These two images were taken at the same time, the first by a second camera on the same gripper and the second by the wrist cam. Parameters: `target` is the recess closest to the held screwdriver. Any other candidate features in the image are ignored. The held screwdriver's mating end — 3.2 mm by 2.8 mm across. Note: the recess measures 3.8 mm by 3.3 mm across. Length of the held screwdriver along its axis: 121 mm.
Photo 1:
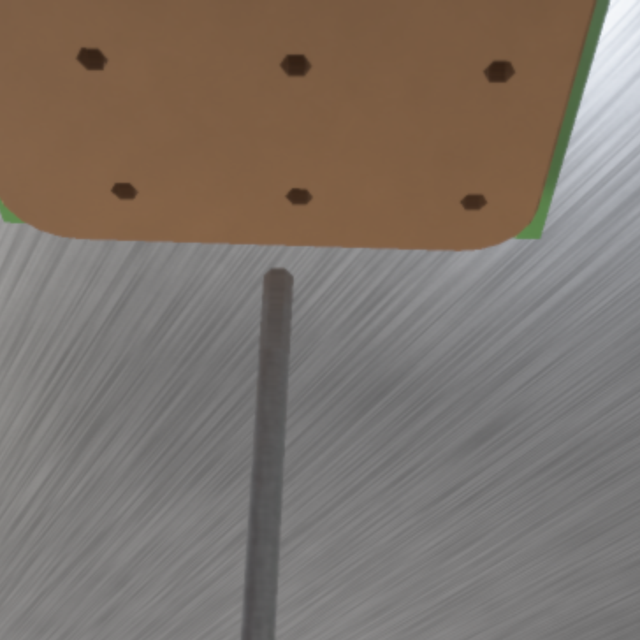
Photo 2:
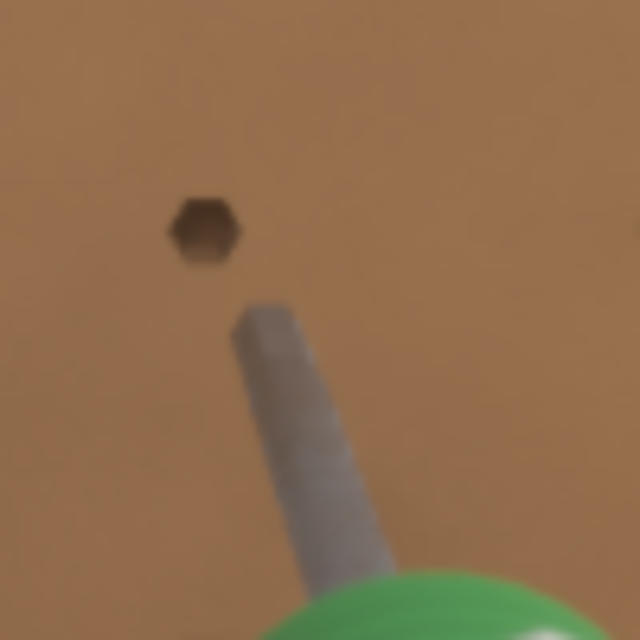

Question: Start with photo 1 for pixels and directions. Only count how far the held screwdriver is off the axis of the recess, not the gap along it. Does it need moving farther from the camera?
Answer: No.

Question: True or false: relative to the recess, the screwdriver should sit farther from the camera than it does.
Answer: False
